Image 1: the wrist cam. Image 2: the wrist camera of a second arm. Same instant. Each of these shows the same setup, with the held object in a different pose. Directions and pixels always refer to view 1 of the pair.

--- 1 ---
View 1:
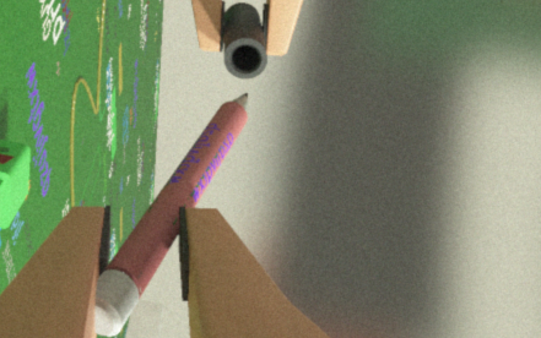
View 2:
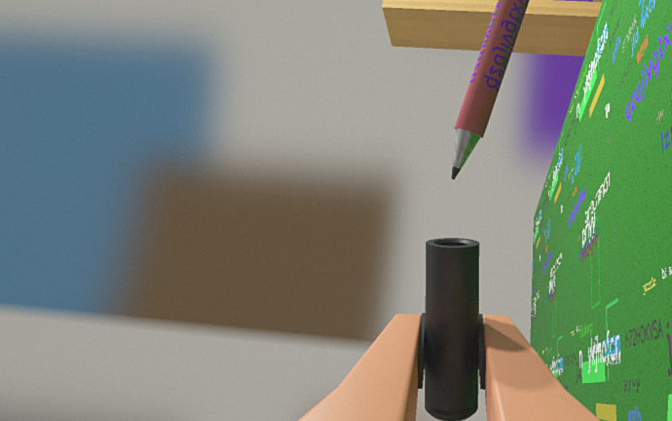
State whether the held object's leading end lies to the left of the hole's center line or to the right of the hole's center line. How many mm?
1 mm left
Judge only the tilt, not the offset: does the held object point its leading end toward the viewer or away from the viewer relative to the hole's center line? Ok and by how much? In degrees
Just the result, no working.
2.1° toward
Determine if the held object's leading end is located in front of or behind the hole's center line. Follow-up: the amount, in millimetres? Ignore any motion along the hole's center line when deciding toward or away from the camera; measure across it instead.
5 mm behind
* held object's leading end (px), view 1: (246, 93)
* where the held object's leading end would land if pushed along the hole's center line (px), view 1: (244, 73)

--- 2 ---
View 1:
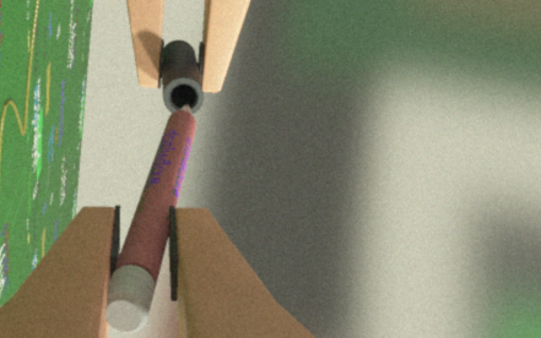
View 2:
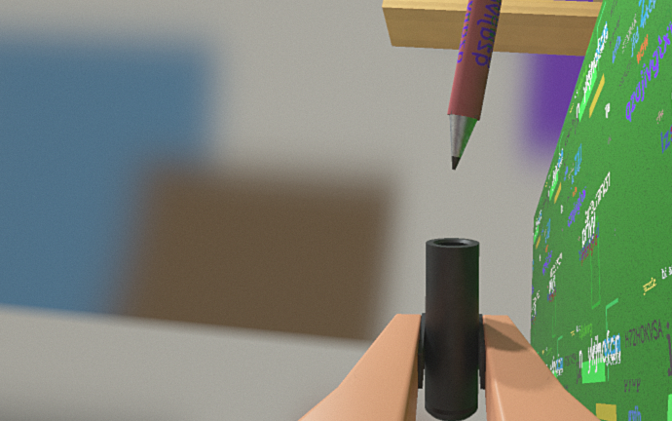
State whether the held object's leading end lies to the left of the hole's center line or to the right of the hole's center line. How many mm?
1 mm right
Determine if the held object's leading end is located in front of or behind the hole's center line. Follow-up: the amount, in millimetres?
5 mm in front
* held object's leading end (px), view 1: (187, 105)
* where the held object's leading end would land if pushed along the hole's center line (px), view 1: (184, 82)

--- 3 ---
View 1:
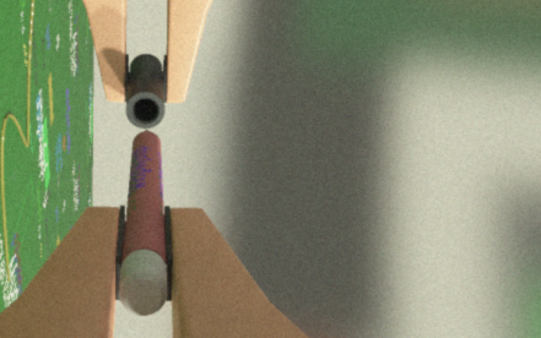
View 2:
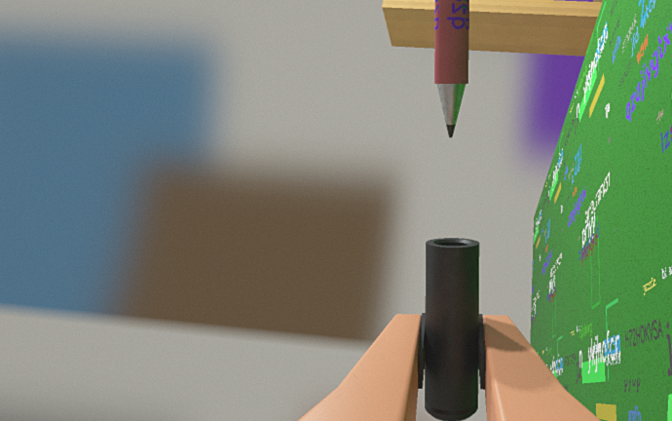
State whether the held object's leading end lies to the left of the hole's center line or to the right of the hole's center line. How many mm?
1 mm right
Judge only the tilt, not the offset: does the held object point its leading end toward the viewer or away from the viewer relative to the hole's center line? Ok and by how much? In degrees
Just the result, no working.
7.8° away
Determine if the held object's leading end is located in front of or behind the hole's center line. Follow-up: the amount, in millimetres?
5 mm in front
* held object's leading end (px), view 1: (147, 130)
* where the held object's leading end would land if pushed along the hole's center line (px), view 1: (147, 96)

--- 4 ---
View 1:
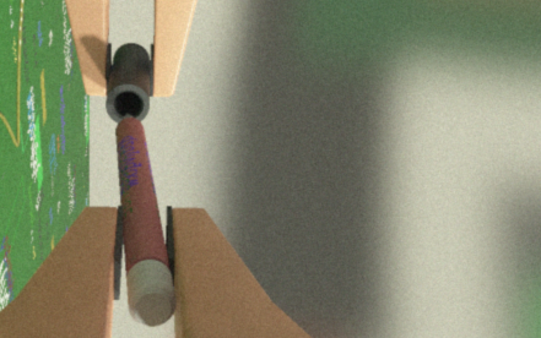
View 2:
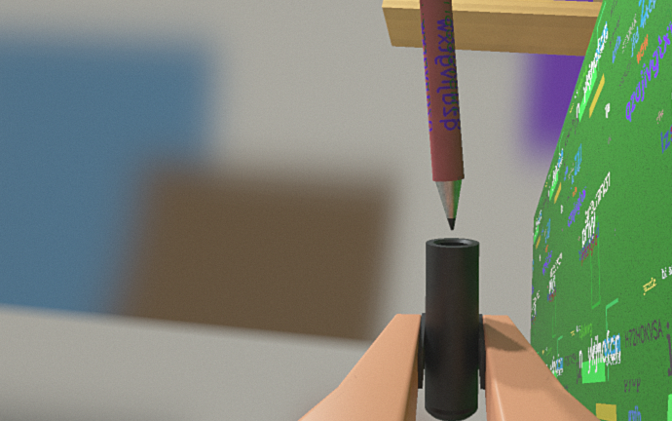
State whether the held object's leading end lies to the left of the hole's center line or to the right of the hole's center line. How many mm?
0 mm
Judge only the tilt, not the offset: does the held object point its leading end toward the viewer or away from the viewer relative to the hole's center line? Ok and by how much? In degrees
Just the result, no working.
3.3° away
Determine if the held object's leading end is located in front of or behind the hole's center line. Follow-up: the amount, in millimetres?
2 mm behind
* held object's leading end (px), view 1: (127, 114)
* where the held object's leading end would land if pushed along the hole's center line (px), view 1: (127, 110)
